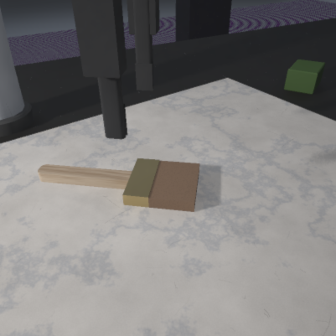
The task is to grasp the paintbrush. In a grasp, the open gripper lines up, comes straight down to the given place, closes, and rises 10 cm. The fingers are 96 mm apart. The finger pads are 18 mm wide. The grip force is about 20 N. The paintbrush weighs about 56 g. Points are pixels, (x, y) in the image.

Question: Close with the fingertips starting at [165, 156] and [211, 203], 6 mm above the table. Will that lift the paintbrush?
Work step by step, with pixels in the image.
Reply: Way in: clear.
The fingers overlap it by 6 mm from their tips.
They meet a corner or a slope.
That's too steep for friction to hold.
Answer: No.
